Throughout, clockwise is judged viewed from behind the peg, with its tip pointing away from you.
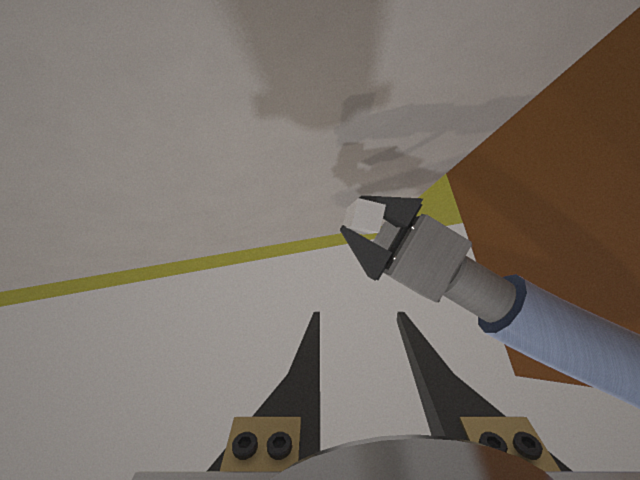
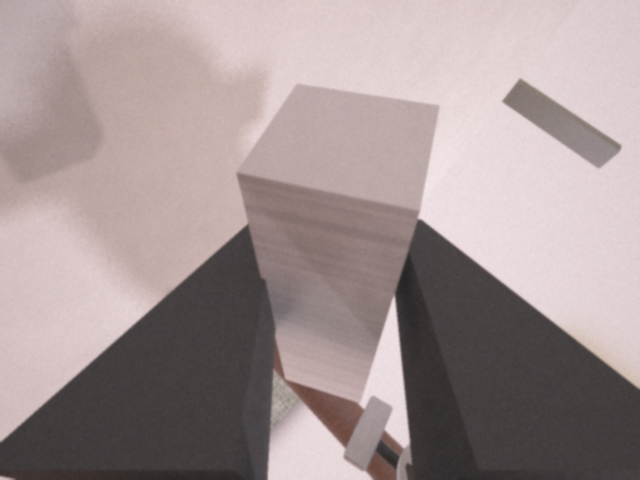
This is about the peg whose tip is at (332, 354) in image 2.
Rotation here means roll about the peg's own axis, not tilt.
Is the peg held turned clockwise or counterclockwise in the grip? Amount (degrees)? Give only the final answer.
Clockwise, 17°
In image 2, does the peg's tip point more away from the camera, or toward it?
Away
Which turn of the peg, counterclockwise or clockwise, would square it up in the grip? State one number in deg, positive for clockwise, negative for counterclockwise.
-17
